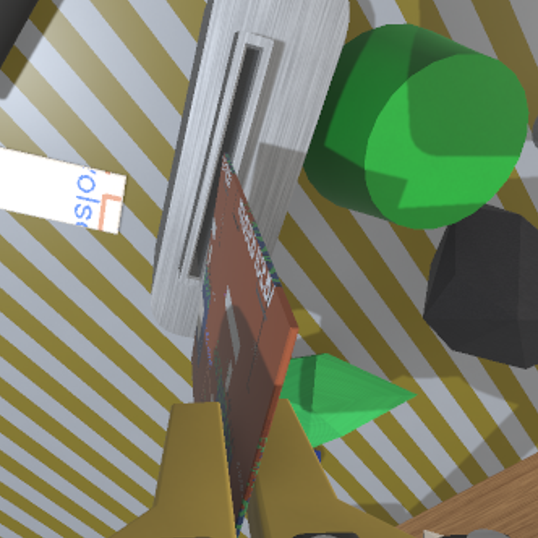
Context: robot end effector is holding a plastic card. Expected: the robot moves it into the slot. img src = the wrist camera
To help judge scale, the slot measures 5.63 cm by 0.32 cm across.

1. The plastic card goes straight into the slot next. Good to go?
Not yet. Turn the plastic card 6 deg clockwise, as seen from its rear end. Shift the plastic card 4 mm right and 19 mm up in the image. Then push it straight in.
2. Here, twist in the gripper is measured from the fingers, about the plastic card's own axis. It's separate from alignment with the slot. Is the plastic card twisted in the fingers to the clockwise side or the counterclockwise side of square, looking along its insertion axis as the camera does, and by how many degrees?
the clockwise side, 10 degrees
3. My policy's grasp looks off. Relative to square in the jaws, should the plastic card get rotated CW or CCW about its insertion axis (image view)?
CCW
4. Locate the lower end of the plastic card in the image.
(207, 267)
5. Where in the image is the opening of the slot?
(220, 176)
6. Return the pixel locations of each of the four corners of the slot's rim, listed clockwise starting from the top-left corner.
(247, 46), (260, 50), (199, 278), (189, 276)
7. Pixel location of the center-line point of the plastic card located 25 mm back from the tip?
(212, 310)
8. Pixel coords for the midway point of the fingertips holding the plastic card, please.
(229, 433)
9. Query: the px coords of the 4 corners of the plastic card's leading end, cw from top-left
(222, 159), (226, 159), (195, 354), (191, 353)
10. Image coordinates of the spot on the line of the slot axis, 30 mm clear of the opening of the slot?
(231, 203)
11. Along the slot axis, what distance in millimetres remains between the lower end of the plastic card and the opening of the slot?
Unclear when looking along the axis: probably 11 to 27 mm. A look from the side would help.
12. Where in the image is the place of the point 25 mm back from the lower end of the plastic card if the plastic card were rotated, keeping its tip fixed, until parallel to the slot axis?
(213, 306)
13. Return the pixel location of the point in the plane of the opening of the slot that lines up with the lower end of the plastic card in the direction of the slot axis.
(203, 247)
